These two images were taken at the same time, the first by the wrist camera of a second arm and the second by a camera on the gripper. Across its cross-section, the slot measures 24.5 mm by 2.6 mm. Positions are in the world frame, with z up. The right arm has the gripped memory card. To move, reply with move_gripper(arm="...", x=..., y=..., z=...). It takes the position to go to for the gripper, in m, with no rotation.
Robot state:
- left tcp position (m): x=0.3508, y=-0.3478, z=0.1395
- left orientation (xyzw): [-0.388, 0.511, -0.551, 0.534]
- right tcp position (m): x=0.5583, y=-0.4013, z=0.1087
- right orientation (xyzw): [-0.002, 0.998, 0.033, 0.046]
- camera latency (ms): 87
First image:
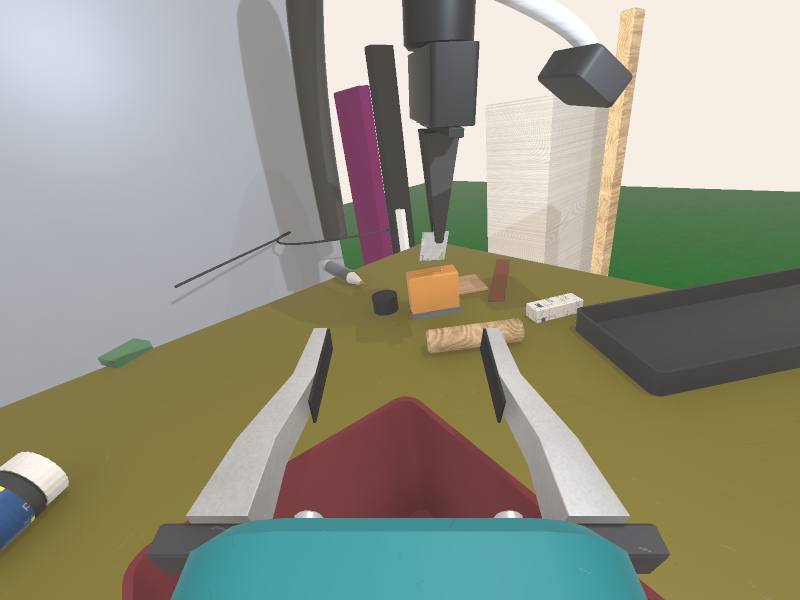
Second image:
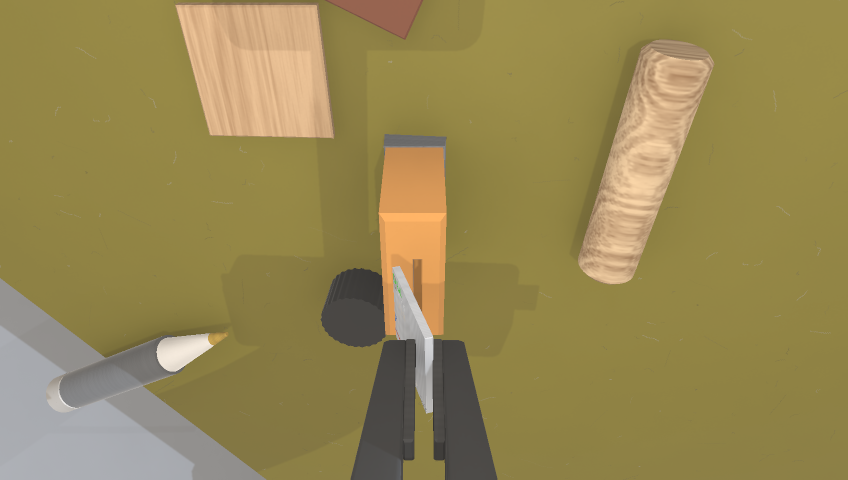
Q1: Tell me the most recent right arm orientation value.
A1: [-0.002, 0.998, 0.033, 0.046]
